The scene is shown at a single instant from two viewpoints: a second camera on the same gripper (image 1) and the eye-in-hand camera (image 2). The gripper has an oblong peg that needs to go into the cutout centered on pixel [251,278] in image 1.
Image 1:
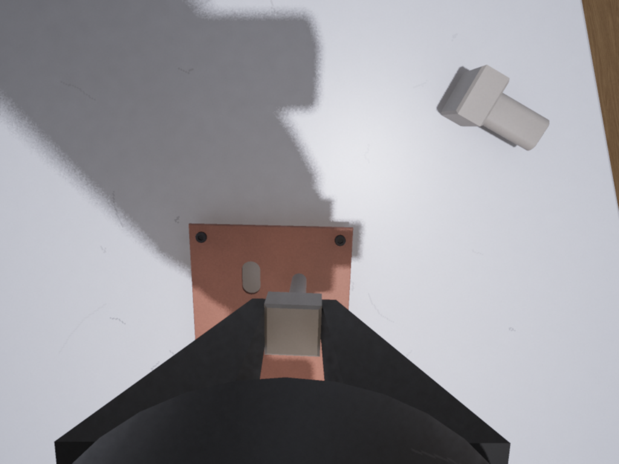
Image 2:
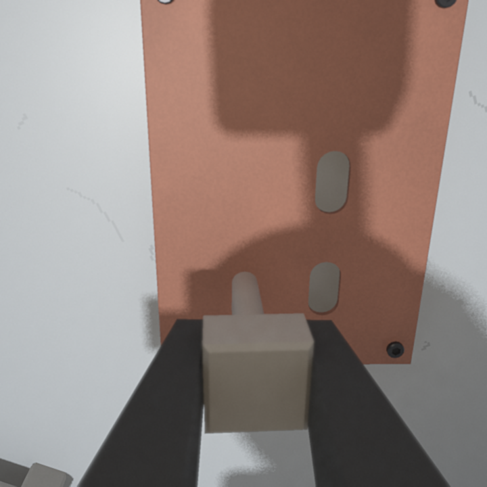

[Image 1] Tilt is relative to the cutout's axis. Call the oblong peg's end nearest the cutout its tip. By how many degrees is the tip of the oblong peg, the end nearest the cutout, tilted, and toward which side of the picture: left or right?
2° to the right
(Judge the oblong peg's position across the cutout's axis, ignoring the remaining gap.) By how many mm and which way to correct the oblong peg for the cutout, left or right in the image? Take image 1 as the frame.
21.5 mm left
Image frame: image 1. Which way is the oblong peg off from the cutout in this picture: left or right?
right
